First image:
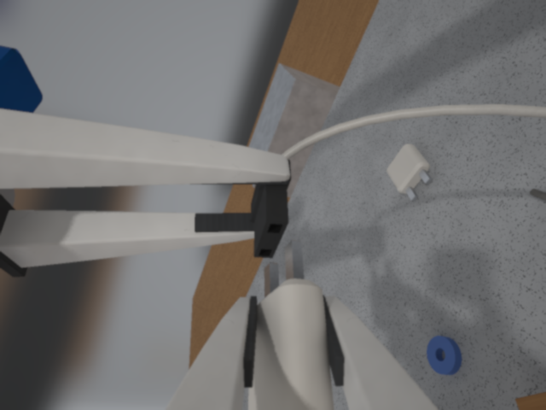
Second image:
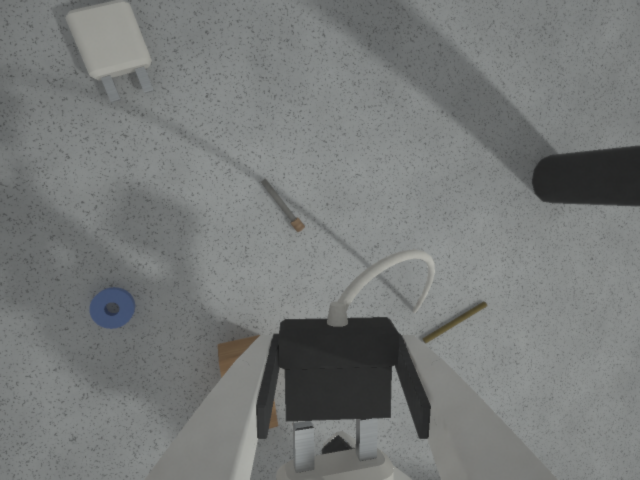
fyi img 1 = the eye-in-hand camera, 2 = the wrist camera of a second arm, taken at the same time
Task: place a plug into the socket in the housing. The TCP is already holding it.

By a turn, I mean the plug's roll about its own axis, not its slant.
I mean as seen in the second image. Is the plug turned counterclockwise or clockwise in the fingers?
Counterclockwise
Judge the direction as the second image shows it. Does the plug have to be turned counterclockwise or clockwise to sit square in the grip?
Clockwise
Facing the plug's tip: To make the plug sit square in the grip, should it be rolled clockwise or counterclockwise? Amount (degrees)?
22° clockwise
